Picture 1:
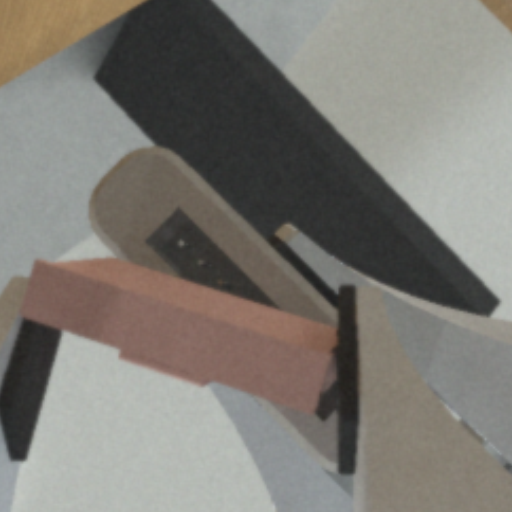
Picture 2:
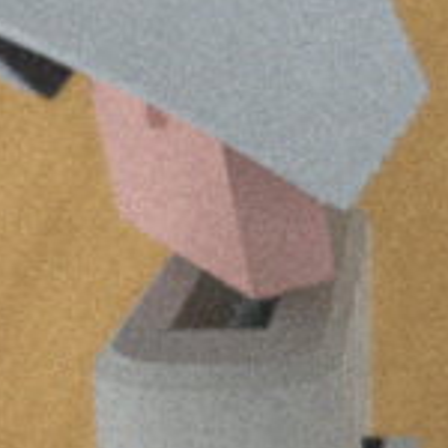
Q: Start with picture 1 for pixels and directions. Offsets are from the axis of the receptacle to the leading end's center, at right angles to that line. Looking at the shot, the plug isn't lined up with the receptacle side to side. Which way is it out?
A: Left
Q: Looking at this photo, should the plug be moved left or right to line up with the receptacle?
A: It should be moved right.
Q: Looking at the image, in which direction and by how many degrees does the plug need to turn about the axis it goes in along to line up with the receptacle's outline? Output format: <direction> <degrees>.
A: clockwise 27
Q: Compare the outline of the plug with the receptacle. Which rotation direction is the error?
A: Counterclockwise
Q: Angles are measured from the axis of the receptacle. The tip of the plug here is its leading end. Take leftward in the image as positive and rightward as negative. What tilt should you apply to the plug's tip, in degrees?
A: 5°
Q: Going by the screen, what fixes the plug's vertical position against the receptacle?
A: Bring it higher
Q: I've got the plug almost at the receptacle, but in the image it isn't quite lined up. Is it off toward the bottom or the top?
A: bottom
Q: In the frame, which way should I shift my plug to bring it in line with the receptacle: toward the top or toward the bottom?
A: top
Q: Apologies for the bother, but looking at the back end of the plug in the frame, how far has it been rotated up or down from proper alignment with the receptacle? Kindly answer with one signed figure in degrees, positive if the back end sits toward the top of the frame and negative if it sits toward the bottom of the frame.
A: -8°
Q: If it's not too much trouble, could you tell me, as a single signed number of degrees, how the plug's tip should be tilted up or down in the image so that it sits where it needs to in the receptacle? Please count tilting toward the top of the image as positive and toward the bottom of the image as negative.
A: -8°
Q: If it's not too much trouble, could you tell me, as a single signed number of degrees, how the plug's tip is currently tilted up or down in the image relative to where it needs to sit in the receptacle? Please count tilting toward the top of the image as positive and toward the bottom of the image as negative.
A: +8°
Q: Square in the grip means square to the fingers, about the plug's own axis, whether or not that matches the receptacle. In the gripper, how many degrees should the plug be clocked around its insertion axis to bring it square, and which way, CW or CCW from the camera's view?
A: 15° CCW
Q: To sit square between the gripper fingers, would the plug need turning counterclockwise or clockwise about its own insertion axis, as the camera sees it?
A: Counterclockwise
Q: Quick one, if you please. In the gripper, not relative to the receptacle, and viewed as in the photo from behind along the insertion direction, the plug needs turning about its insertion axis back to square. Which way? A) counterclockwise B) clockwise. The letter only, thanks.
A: A
